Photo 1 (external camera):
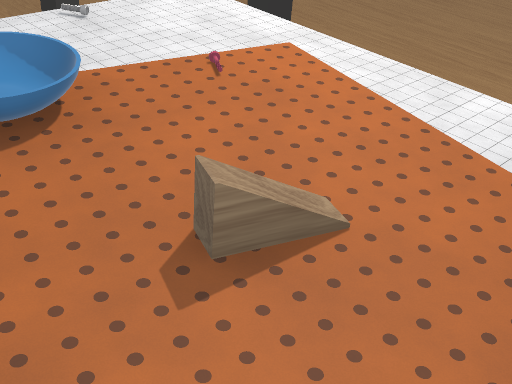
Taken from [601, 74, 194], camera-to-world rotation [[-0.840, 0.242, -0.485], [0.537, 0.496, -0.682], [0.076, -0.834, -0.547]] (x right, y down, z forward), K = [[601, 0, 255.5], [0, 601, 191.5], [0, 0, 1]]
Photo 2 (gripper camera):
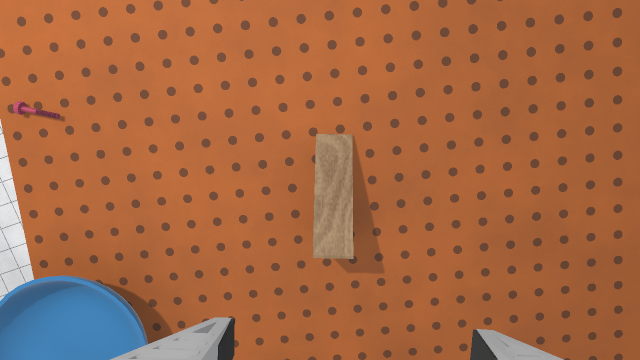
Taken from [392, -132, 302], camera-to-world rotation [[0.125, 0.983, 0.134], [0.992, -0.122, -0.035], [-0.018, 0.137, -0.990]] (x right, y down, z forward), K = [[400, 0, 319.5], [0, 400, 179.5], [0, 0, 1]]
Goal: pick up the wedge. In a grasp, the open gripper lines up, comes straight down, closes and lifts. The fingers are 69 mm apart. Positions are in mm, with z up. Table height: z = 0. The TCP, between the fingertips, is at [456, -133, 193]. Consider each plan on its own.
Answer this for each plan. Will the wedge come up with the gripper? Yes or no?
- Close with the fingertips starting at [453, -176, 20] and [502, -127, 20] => No
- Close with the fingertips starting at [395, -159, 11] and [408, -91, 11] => No
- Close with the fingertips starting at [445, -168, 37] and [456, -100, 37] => No
